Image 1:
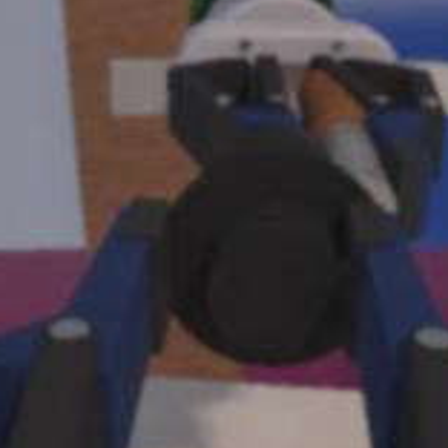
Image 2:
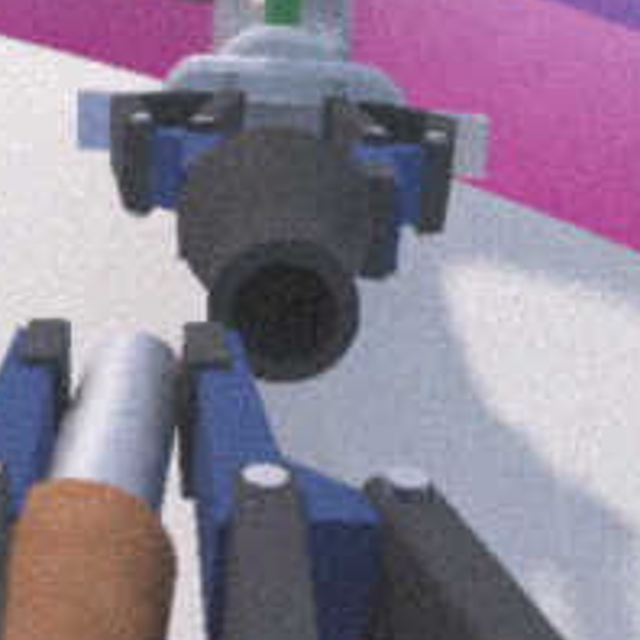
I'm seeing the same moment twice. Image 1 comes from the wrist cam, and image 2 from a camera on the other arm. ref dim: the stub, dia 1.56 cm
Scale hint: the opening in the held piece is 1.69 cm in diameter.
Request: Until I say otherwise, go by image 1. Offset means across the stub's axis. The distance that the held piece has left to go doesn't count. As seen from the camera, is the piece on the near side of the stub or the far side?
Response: near
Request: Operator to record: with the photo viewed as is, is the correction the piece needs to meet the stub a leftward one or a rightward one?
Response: Rightward
